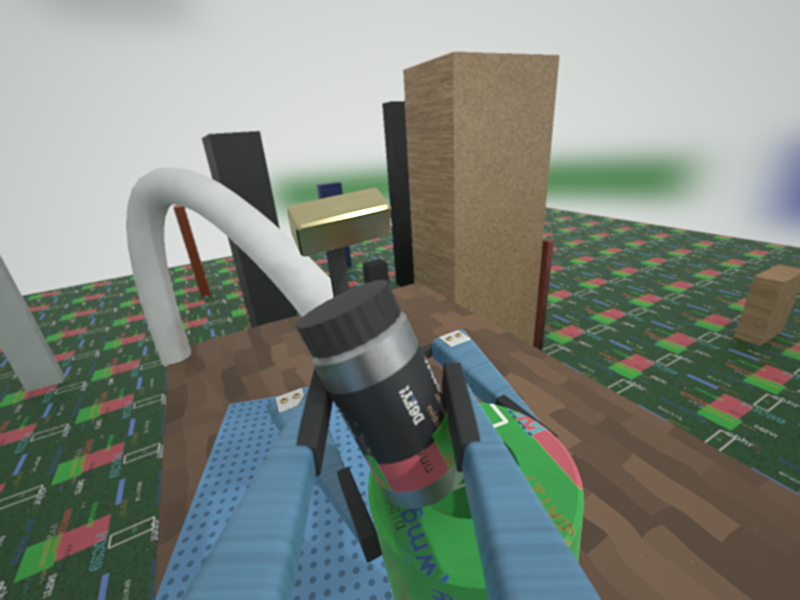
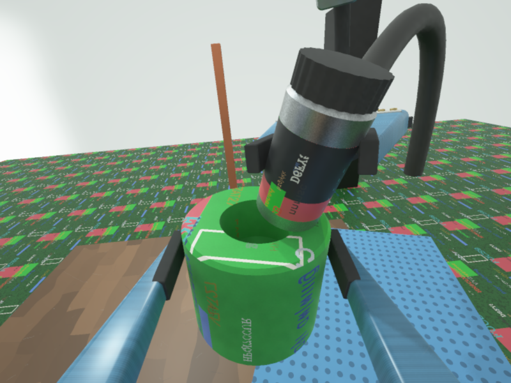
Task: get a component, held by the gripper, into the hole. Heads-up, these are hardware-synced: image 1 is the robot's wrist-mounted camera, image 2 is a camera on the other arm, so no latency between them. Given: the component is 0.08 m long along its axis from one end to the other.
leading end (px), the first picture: [427, 472]
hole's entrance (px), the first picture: [463, 467]
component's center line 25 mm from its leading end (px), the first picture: [402, 423]
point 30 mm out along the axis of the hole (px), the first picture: [458, 414]
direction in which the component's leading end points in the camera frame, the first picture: [0.40, 0.88, 0.25]
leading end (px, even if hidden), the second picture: [287, 208]
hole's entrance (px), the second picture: [258, 218]
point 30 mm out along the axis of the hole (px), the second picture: [258, 172]
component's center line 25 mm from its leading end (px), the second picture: [300, 175]
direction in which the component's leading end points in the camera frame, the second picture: [-0.19, 0.73, 0.66]
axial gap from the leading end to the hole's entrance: 7 mm
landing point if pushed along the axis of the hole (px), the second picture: [286, 218]
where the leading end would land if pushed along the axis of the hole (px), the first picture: [429, 484]
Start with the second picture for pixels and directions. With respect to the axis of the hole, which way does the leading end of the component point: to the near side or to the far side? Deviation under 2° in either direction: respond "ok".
far side
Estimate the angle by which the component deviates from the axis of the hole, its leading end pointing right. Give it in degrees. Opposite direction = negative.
-12.1
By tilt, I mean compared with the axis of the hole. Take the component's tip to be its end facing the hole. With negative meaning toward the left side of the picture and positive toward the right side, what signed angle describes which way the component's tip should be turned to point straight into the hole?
+12.1°
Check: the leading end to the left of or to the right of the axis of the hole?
right
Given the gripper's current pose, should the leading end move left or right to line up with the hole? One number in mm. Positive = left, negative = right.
17
